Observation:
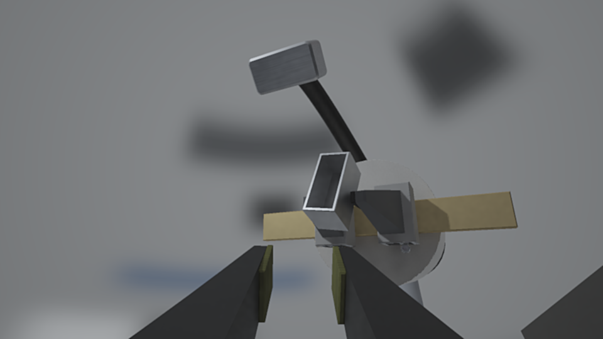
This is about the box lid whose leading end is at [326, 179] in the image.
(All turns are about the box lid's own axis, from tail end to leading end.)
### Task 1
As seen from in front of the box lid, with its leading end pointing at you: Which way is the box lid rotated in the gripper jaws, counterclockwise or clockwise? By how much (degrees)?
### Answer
9° clockwise
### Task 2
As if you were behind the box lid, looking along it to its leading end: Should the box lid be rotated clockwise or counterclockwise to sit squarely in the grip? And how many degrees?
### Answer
9° clockwise
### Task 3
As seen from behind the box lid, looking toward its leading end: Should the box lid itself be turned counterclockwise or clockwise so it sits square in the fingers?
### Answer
clockwise
